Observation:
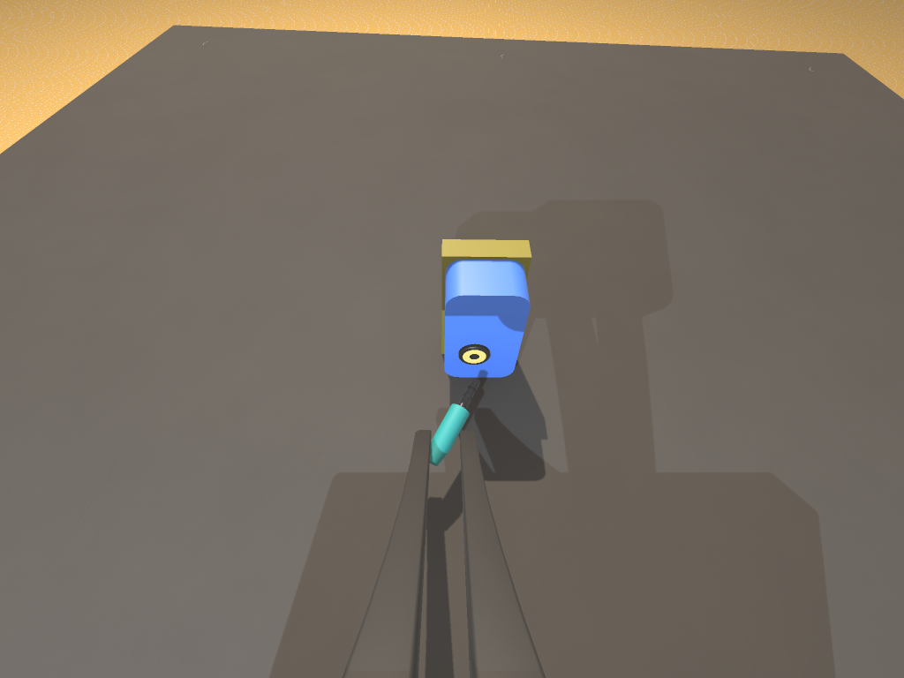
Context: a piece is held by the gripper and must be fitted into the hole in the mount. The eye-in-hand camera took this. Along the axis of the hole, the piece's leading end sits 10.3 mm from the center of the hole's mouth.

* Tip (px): [476, 379]
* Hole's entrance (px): [474, 356]
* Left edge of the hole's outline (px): [469, 356]
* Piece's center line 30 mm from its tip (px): [440, 446]
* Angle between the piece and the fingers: 46°
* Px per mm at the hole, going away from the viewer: 1.4
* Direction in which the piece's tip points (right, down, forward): [0.47, -0.76, 0.45]
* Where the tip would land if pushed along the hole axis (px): [475, 358]
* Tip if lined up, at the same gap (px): [475, 378]
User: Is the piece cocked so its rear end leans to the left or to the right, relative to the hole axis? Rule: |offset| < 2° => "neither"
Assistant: Left
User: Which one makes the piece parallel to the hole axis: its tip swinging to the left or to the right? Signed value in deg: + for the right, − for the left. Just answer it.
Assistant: -29
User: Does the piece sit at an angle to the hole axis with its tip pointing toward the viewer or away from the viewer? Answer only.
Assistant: Toward
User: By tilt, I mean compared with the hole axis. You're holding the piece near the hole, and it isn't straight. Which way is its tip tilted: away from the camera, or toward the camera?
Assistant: toward
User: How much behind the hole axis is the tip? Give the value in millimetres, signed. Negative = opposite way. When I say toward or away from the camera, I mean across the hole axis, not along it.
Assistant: 1.1
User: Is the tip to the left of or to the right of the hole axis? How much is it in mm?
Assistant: Right, 0.6 mm
